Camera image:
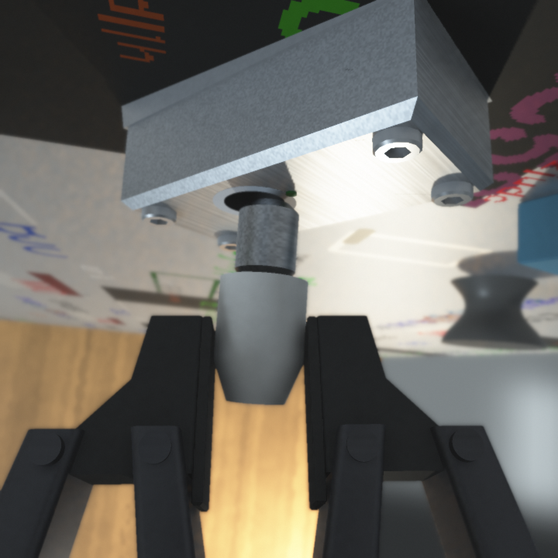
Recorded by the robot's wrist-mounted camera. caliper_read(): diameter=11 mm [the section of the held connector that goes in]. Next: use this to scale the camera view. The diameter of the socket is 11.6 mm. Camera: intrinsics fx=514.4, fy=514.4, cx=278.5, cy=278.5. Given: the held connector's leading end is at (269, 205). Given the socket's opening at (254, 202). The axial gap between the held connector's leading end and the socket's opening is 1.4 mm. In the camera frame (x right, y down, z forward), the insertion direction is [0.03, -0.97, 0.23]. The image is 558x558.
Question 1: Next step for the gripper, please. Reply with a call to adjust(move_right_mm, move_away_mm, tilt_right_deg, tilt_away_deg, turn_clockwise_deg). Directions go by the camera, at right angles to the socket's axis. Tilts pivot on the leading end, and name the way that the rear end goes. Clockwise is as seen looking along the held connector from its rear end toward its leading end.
adjust(-2.8, 2.4, 2, -3, 0)
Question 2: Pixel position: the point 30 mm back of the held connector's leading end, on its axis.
(257, 371)
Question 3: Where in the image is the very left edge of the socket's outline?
(223, 201)
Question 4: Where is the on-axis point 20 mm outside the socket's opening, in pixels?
(250, 307)
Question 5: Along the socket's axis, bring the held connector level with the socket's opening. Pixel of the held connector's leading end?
(270, 198)
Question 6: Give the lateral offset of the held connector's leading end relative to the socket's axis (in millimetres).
4 mm
